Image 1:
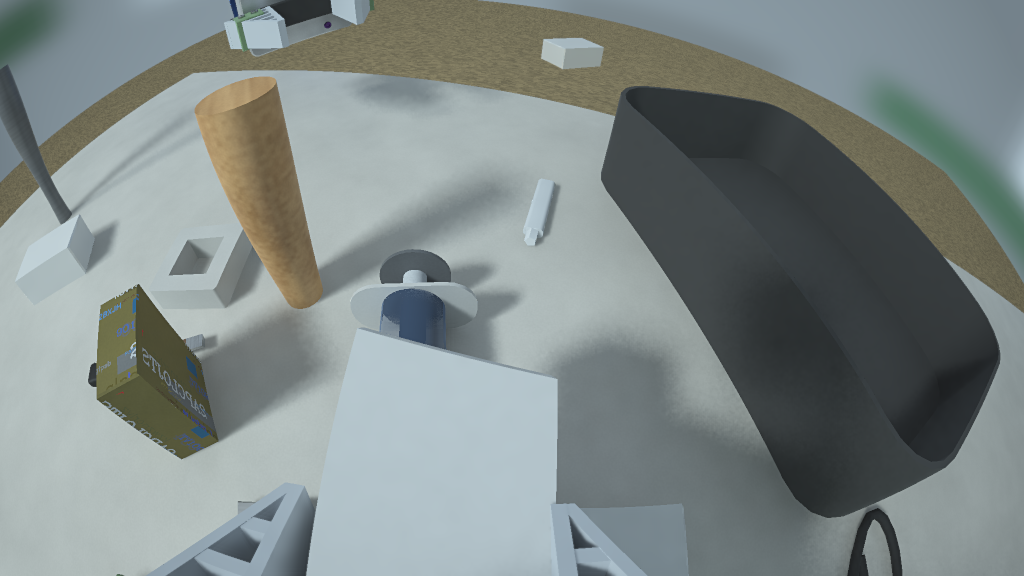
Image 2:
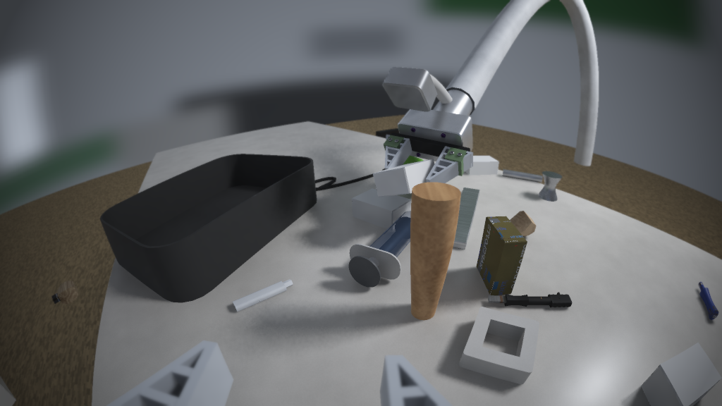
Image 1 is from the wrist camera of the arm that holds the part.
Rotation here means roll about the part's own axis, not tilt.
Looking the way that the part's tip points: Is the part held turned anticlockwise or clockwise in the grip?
clockwise
